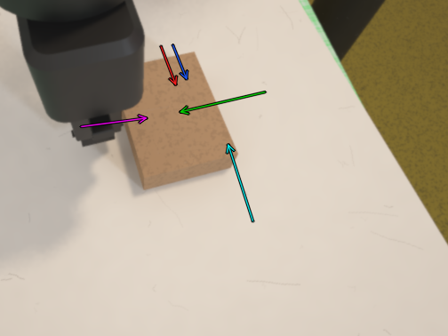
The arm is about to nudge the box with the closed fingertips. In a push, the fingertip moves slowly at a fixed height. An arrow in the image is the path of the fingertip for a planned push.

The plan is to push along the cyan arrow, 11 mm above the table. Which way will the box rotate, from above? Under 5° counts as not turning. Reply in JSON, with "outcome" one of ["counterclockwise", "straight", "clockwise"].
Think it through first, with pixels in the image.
The push goes from [252, 221] to [228, 145].
In the image, it goes mostly up.
The center of mass is at [170, 117].
The push's line passes right of the center of mass.
Pushing up, right of the center of mass, turns it counterclockwise.
Answer: {"outcome": "counterclockwise"}
